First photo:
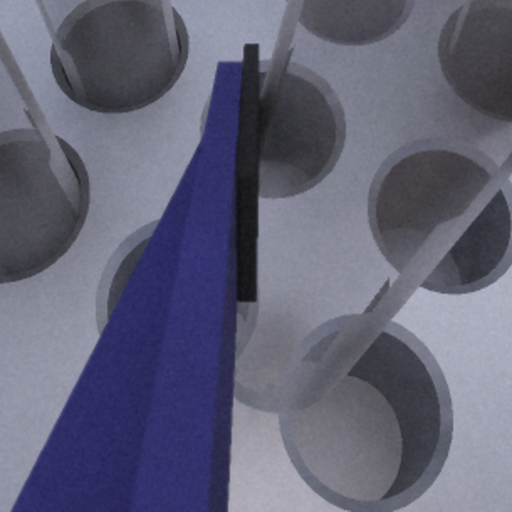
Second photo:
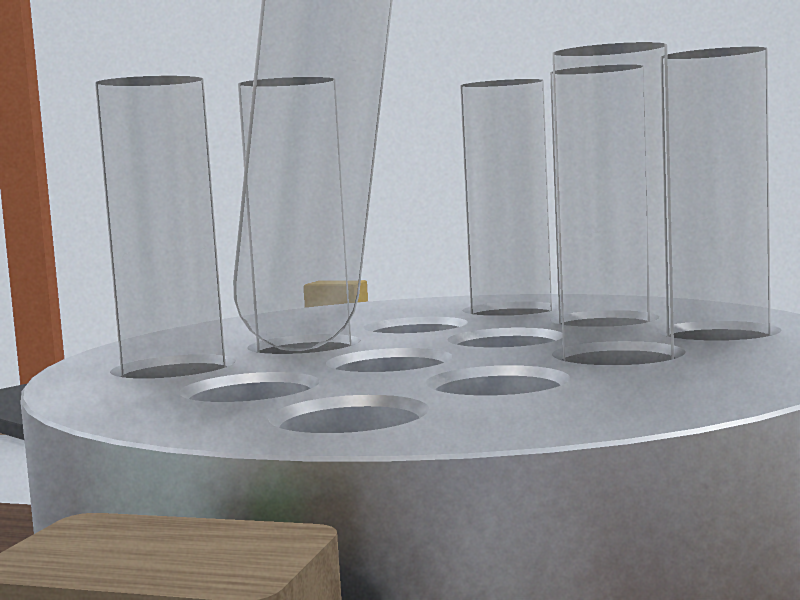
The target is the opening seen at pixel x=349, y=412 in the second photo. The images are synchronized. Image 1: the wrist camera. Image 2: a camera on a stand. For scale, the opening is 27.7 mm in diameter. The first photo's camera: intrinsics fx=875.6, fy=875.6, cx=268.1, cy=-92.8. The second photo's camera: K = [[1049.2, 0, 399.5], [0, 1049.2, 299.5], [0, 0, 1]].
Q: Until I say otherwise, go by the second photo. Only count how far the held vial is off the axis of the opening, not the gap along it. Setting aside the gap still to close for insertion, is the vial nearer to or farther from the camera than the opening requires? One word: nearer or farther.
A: farther
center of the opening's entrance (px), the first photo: (365,408)
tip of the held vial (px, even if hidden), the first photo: (267,344)
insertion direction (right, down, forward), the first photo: [0.00, 0.59, 0.81]
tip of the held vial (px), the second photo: (290,348)
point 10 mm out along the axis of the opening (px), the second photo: (345,362)
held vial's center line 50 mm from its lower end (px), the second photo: (315,109)
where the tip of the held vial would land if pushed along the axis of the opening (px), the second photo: (293,399)
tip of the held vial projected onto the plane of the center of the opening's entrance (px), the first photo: (267,355)
